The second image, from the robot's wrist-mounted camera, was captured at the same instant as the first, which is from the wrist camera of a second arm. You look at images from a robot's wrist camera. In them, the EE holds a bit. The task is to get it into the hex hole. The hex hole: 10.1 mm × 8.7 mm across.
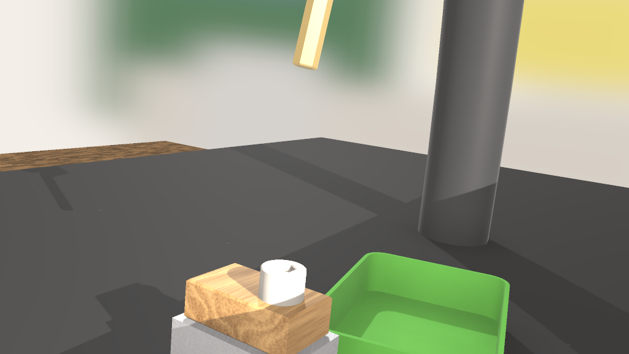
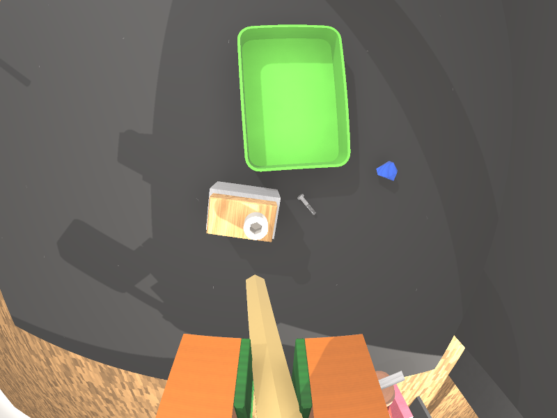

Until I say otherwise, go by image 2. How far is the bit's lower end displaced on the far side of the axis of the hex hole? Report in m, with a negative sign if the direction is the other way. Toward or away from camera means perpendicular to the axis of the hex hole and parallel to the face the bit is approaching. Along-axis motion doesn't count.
-0.0005
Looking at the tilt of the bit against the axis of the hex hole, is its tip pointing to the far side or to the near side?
far side
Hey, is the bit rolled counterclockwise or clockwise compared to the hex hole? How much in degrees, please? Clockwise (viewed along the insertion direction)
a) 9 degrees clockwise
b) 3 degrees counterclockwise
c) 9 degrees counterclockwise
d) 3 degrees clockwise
c
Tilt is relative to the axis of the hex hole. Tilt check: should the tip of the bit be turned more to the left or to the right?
right
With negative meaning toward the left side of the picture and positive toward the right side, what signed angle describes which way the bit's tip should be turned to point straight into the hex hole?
+4°
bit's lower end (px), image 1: (304, 67)
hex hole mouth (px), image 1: (283, 267)
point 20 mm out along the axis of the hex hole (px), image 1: (288, 219)
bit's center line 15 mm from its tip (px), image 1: (313, 28)
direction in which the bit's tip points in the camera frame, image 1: [-0.23, 0.97, 0.07]
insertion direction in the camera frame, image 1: [-0.10, 0.98, 0.19]
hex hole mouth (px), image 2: (255, 228)
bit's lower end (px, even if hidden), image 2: (255, 283)
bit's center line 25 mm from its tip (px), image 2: (259, 309)
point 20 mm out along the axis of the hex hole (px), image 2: (255, 238)
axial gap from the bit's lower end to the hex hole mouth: 0.0802 m
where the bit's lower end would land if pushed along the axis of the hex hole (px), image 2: (256, 227)
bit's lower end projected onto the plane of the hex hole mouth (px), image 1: (286, 267)
